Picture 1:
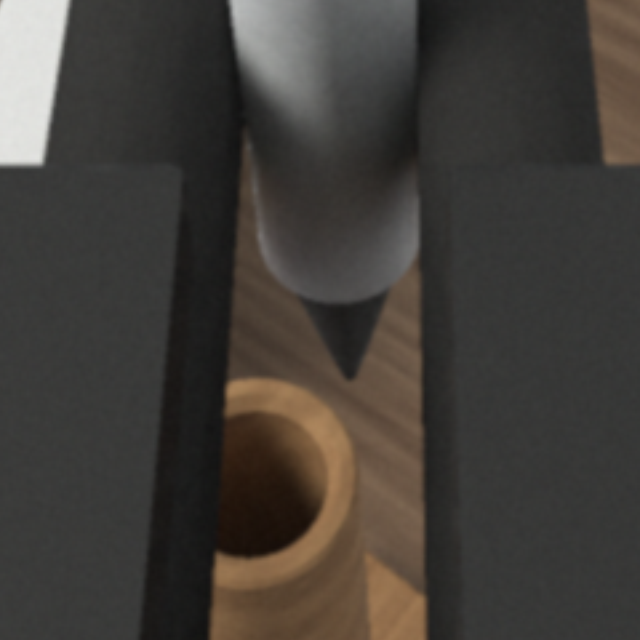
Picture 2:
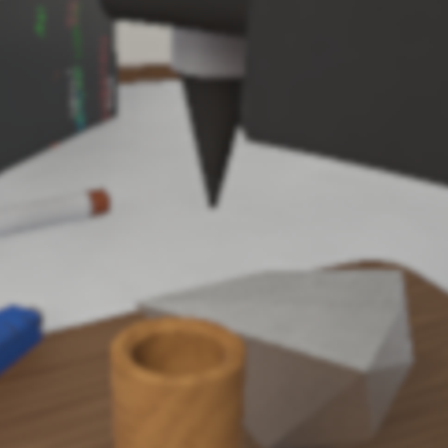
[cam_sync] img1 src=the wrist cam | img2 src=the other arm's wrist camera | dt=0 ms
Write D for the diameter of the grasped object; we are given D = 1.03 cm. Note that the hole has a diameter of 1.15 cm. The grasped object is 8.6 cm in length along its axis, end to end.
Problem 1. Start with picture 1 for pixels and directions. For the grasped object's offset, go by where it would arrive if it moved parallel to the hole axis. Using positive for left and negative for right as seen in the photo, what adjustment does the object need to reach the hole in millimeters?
+8 mm

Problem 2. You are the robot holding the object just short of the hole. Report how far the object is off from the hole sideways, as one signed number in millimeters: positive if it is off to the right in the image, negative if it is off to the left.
+8 mm

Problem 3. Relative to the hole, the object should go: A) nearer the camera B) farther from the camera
B

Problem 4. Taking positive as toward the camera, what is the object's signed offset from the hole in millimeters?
+1 mm
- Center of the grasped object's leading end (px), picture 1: (349, 374)
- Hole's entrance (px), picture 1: (251, 476)
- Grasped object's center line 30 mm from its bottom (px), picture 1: (331, 109)
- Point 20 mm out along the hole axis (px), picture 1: (230, 334)
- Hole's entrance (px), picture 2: (178, 346)
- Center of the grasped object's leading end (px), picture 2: (212, 208)
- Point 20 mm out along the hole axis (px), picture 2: (179, 189)
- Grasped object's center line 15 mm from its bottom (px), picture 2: (215, 86)
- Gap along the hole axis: 15 mm
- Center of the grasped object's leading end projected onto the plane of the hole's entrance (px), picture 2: (210, 319)
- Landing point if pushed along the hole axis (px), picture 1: (357, 479)
